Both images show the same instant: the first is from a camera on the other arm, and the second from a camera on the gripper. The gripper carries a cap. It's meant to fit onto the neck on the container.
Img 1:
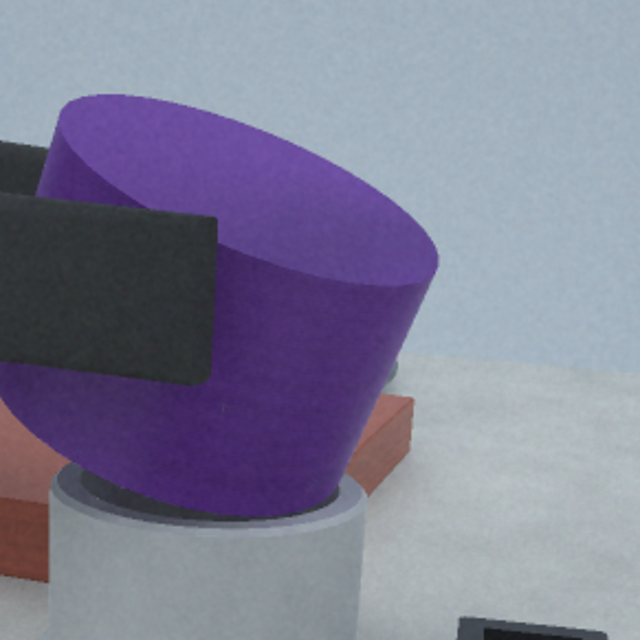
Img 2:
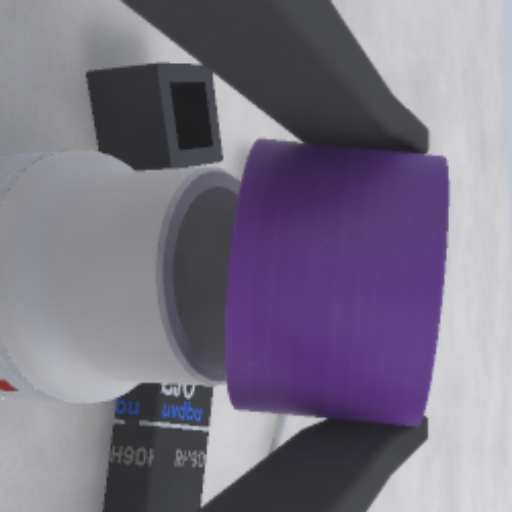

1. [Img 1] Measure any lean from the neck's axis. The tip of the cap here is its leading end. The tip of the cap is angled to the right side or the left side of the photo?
It is angled to the left side.

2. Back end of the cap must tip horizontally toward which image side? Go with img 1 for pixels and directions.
Left

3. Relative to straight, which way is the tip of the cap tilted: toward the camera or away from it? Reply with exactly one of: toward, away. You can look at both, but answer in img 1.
away

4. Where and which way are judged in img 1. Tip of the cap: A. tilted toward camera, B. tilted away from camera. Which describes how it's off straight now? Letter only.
B

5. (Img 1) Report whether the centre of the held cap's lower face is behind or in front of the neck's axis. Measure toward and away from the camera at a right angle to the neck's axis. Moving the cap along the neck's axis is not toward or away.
behind
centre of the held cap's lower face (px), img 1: (171, 408)
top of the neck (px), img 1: (211, 481)
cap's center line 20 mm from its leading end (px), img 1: (224, 267)
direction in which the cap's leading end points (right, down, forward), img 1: [-0.38, 0.80, 0.47]
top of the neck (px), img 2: (224, 277)
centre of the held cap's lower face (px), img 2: (250, 275)
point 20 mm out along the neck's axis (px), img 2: (326, 276)
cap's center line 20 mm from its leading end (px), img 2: (367, 286)
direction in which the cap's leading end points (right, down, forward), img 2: [-1.00, -0.09, -0.02]
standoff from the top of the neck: 8.5 mm
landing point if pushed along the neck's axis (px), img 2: (206, 275)
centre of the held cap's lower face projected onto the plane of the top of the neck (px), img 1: (169, 474)

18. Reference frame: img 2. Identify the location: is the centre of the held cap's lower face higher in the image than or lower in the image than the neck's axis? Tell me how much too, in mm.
0.3 mm higher
